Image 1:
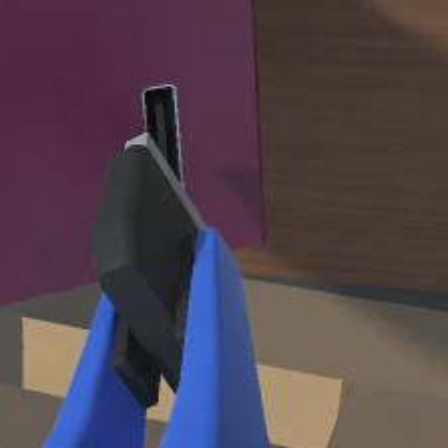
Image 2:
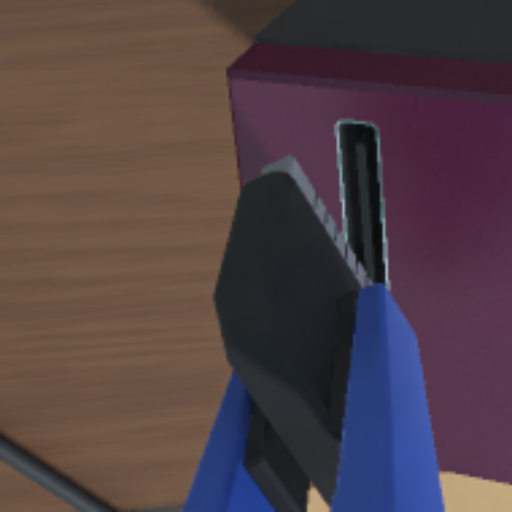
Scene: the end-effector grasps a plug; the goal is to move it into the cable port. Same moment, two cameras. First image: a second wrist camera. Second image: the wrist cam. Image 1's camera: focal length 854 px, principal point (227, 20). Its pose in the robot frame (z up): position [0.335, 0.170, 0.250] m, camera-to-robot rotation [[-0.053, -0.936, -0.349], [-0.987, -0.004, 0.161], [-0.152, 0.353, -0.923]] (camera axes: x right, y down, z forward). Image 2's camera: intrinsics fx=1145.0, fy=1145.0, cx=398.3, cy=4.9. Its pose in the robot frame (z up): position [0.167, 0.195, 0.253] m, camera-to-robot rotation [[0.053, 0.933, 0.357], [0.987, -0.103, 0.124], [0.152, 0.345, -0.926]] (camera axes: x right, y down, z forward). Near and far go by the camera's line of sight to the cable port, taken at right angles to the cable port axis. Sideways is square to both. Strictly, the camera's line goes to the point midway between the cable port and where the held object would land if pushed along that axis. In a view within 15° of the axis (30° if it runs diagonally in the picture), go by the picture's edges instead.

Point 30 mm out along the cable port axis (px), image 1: (213, 258)
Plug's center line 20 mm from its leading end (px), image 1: (174, 279)
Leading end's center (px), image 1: (181, 207)
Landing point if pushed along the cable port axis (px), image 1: (165, 178)
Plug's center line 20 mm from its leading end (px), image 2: (327, 352)
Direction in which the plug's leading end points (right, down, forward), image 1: [0.00, -0.35, 0.94]
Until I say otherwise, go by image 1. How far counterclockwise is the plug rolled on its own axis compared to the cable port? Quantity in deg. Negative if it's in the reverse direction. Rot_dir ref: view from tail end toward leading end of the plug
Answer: +24
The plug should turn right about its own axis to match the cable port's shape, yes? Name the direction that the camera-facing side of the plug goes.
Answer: Yes
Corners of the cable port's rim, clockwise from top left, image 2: (338, 121), (375, 125), (389, 327), (354, 322)
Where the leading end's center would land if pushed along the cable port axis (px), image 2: (364, 214)
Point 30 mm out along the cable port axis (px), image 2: (277, 361)
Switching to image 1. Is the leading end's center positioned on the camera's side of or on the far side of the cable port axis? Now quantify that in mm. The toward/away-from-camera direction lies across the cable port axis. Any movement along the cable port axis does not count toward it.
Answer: Far side, 2.1 mm
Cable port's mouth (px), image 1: (165, 167)
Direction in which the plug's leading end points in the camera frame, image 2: [0.00, -0.35, 0.94]
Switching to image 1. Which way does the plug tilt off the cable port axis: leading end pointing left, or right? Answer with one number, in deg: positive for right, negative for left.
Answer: +17
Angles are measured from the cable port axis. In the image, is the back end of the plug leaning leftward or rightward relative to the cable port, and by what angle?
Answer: Leftward, 17°
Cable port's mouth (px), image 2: (364, 227)
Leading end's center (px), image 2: (336, 256)
